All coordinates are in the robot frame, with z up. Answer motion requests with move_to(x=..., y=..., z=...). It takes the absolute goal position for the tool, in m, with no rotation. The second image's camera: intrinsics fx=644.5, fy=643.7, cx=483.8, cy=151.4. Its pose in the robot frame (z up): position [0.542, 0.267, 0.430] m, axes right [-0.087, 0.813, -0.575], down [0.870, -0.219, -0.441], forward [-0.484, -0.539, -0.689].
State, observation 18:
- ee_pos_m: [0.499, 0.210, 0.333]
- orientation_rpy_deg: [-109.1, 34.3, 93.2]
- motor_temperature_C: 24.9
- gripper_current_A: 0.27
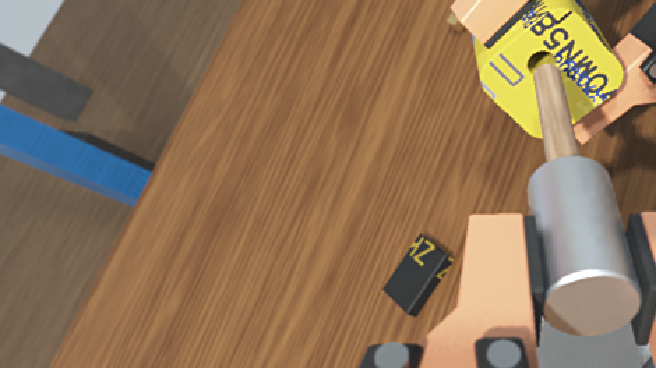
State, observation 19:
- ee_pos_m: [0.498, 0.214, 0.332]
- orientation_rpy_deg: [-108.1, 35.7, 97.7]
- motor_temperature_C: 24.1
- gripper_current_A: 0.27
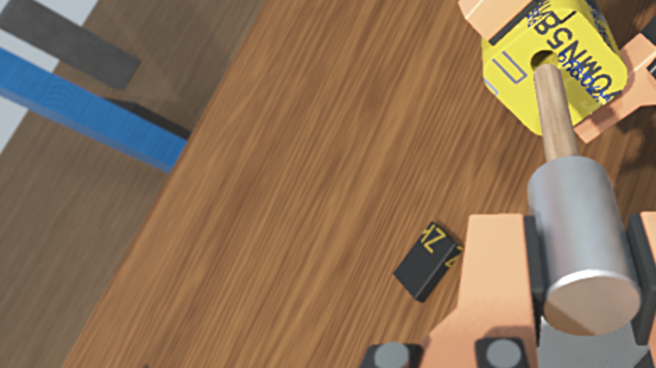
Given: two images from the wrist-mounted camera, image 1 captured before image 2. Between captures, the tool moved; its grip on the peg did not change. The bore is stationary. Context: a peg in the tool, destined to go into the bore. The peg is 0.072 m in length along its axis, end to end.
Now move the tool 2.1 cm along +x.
move_to(x=0.519, y=0.214, z=0.332)

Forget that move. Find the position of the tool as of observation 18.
[0.499, 0.210, 0.333]
